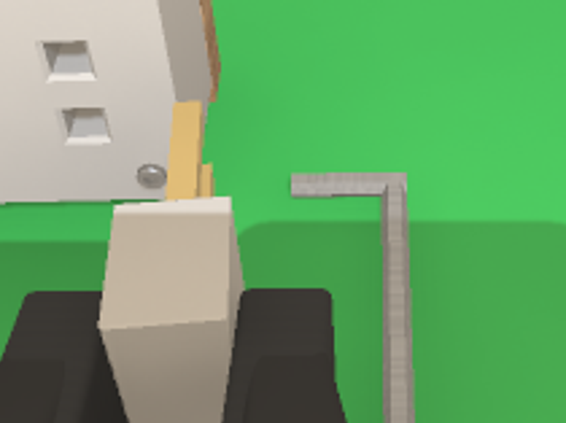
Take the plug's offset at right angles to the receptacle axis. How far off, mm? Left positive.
-17.0 mm
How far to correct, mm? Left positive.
17.0 mm
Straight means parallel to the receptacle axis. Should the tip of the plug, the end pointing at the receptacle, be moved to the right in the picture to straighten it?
Yes
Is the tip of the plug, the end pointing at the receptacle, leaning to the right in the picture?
No
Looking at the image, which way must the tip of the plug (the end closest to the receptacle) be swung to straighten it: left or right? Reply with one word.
right
